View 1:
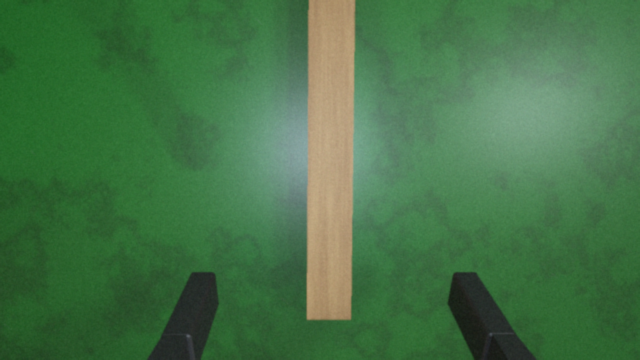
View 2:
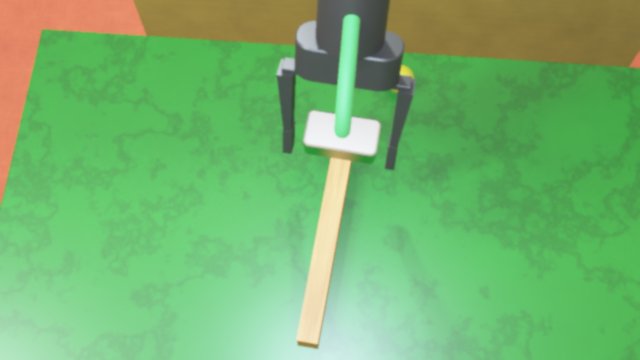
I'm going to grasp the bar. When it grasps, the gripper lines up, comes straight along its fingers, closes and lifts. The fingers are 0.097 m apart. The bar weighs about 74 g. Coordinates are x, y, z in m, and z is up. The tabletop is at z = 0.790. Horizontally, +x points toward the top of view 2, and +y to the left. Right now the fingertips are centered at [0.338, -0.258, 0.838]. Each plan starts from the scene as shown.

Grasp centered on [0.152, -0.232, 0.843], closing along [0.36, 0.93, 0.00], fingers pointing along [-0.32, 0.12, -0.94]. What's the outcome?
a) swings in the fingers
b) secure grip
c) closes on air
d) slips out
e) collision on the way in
c

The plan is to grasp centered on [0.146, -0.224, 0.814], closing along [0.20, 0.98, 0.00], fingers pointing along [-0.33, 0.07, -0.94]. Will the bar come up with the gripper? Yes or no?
Yes

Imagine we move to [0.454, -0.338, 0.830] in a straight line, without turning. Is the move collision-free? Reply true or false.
true

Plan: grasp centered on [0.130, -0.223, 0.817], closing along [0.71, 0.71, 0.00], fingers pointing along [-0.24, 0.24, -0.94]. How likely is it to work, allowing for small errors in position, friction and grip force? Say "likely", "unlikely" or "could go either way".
unlikely

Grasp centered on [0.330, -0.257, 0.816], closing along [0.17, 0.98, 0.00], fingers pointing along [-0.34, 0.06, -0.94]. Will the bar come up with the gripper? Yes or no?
Yes

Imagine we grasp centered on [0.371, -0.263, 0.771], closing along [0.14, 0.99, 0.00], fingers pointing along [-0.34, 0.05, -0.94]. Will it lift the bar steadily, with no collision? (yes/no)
no
